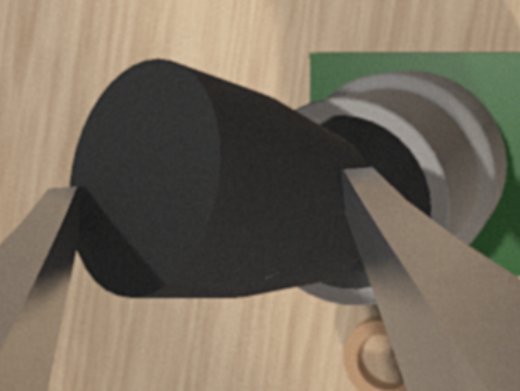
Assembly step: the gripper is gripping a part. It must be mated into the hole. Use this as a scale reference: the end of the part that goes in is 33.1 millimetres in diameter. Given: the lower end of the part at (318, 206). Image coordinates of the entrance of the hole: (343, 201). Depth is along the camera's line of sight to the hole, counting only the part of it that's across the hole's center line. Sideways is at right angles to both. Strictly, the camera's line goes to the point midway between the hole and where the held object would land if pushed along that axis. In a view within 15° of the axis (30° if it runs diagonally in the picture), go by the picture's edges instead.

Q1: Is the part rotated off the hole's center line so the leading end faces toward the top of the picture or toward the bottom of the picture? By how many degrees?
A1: 25° down

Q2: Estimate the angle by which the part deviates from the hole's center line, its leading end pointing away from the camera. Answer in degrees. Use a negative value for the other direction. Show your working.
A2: Leading end at (318, 206)
30 mm back along its center line: (192, 184)
If it were straight, that would be at (259, 240)
The difference has a component of 40.8 px further from the camera
At about 6.09 px/mm, that's 40.8 / 6.09 = 6.7 mm
Its rear end leans asin(6.7 / 30) = 13° that way, so its leading end points nearer to the camera
Answer: -13

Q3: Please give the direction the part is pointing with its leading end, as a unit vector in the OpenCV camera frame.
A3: [0.74, 0.25, 0.63]

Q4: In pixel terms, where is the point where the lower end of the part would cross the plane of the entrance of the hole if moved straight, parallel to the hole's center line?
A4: (342, 192)

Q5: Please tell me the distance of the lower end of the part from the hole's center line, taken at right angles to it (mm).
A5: 1.7
